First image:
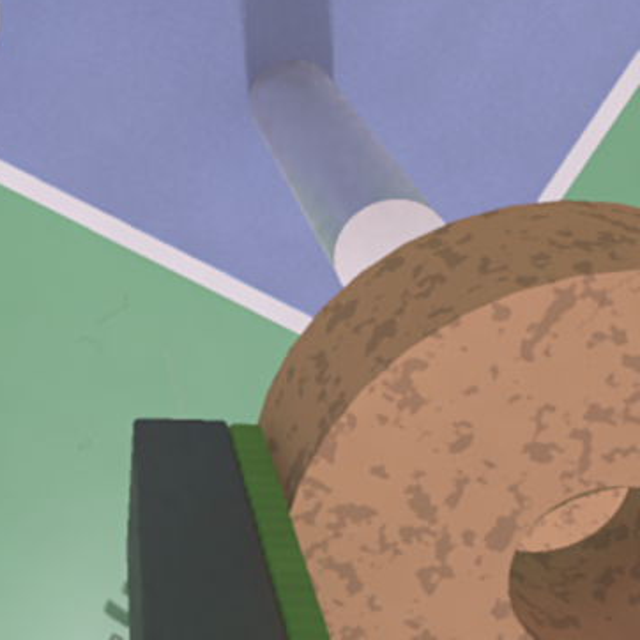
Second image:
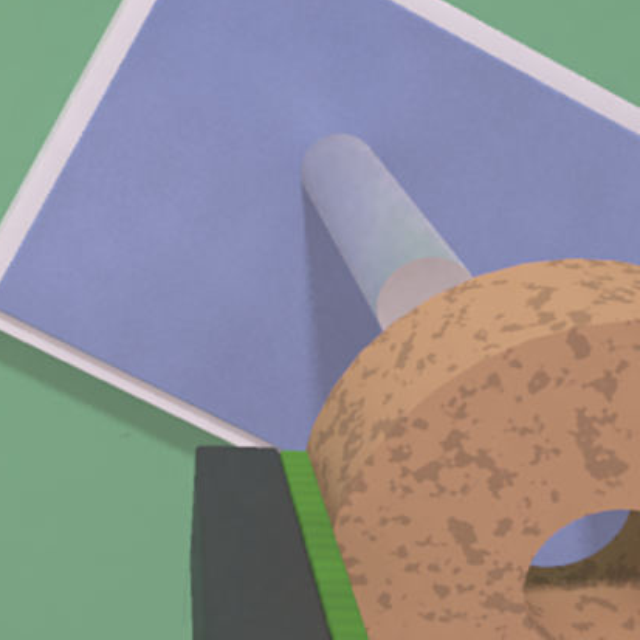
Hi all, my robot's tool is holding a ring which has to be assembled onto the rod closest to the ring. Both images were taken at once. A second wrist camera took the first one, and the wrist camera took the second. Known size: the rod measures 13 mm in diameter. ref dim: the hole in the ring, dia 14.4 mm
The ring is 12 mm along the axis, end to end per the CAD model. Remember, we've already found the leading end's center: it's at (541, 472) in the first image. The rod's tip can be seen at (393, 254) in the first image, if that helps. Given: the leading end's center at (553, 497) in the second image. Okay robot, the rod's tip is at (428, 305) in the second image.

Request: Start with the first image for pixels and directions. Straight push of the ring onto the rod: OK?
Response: Yes. It's lined up and straight, so guide it straight on.
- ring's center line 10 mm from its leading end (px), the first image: (595, 554)
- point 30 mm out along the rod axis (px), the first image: (488, 398)
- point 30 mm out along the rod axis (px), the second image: (513, 432)
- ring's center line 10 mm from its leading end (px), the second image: (600, 568)
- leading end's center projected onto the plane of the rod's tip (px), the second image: (426, 305)
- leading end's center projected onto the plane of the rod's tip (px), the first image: (396, 254)
